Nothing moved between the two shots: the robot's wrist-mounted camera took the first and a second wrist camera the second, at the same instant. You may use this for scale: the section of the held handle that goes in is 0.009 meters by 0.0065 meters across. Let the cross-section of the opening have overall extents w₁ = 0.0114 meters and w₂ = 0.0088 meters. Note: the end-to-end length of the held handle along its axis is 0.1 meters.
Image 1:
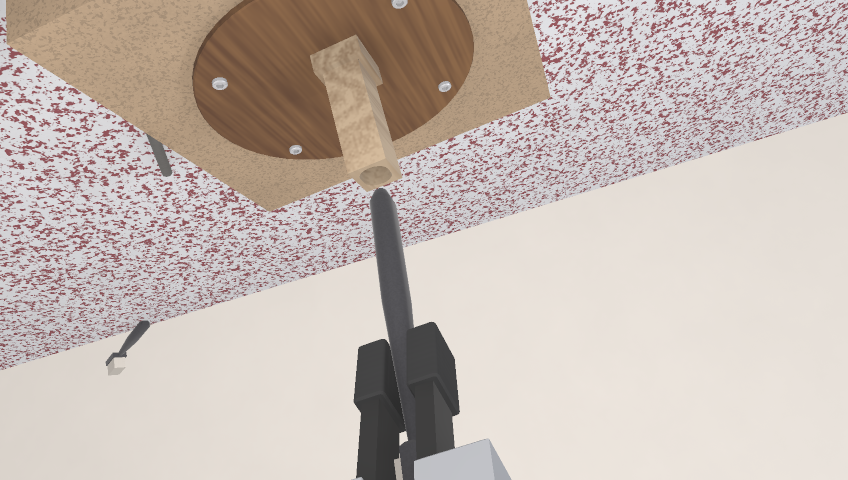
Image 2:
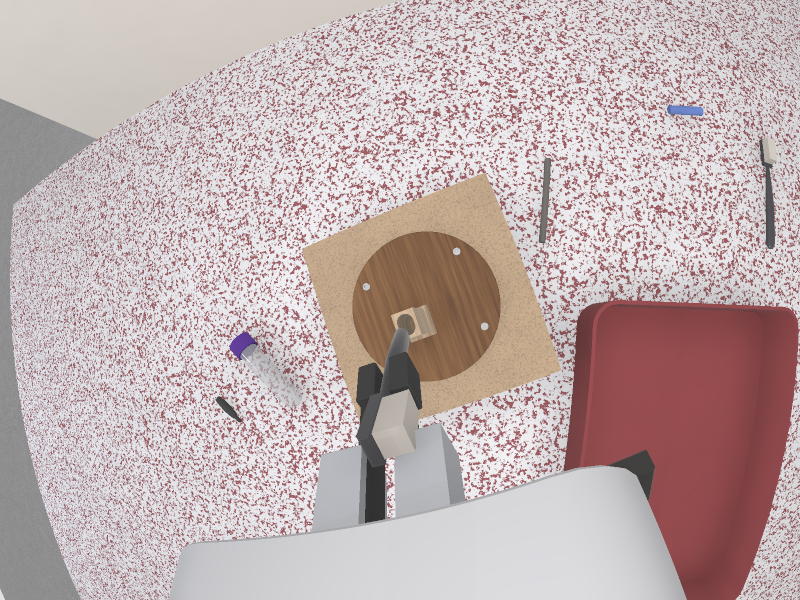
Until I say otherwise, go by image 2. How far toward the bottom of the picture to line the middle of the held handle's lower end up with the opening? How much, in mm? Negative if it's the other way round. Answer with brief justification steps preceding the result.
Leading end at (403, 334), opening at (406, 324)
Gap along the axis ≈ 8.6 mm
Pushed straight in, it lands at (406, 333)
Its miss has a component of 8.6 px toward the bottom of the picture
Scale that way ≈ 1.96 px/mm
Offset = 8.6 / 1.96 = 4.4 mm
Answer: -4.4
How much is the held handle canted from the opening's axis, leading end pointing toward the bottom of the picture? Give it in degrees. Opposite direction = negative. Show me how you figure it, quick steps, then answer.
Leading end at (403, 334)
50 mm back along its center line: (391, 376)
If it were straight, that would be at (374, 339)
The difference has a component of 37.5 px toward the bottom of the picture
At about 2.66 px/mm, that's 37.5 / 2.66 = 14.1 mm
Its tail end leans asin(14.1 / 50) = 16° that way, so its leading end points toward the top of the picture
Answer: -16
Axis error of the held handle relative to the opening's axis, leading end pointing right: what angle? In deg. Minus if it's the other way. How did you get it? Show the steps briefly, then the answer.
Leading end at (403, 334)
50 mm back along its center line: (391, 376)
If it were straight, that would be at (374, 339)
The difference has a component of 14.9 px right
At about 2.59 px/mm, that's 14.9 / 2.59 = 5.8 mm
Its tail end leans asin(5.8 / 50) = 7° that way, so its leading end points left
Answer: -7
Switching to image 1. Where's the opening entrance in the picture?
(375, 175)
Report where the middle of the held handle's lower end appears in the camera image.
(381, 194)
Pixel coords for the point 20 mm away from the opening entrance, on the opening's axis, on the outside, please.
(392, 236)
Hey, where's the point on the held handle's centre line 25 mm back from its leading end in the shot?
(391, 264)
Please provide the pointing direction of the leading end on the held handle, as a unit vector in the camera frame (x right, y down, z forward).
[-0.14, -0.76, 0.63]
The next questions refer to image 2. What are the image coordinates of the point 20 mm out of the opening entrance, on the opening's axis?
(397, 325)
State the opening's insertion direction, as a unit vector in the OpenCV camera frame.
[0.22, 0.04, 0.98]
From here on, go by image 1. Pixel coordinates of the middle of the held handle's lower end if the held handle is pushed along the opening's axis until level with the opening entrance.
(374, 168)
